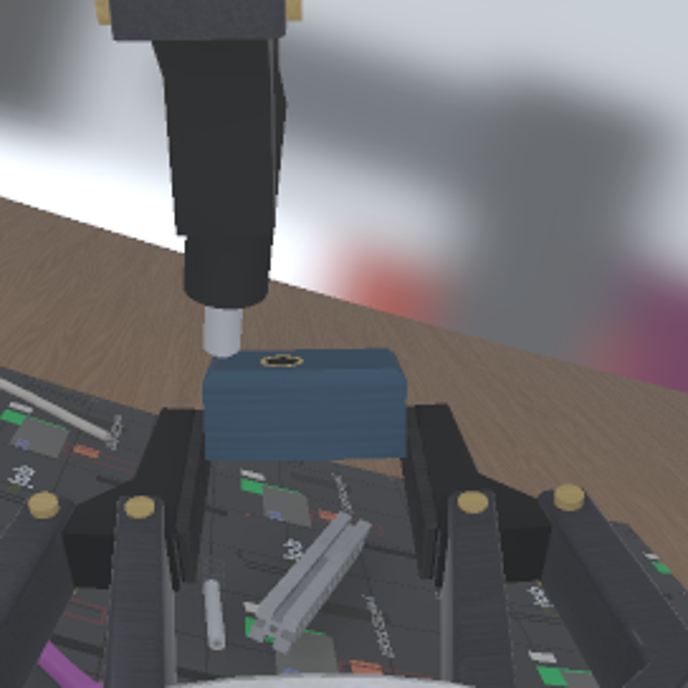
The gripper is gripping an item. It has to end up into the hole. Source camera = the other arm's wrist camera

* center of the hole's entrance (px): [281, 361]
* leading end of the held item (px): [221, 350]
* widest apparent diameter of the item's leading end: 25 px
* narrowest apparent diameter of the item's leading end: 14 px
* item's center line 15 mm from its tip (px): [227, 262]
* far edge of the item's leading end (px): [221, 343]
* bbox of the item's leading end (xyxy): [208, 343, 233, 357]
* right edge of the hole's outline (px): [298, 360]
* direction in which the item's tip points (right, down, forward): [-0.11, 0.91, 0.40]
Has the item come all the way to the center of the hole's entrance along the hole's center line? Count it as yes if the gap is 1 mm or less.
no
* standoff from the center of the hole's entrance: 8 mm
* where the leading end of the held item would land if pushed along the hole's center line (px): [222, 401]
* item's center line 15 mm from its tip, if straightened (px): [218, 251]
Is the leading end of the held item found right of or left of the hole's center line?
left
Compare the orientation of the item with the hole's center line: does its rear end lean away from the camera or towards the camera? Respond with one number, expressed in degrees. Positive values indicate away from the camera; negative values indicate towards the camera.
-20
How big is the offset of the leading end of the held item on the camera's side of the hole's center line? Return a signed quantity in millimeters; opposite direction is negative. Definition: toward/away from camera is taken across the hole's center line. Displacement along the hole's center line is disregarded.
24
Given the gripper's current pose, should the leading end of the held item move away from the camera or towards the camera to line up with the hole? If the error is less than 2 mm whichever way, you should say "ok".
away
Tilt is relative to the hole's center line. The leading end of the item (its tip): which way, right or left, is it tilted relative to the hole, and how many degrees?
Left, 6°
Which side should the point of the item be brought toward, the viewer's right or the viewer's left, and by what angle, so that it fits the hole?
The viewer's right, 6°
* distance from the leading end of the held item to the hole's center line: 26 mm
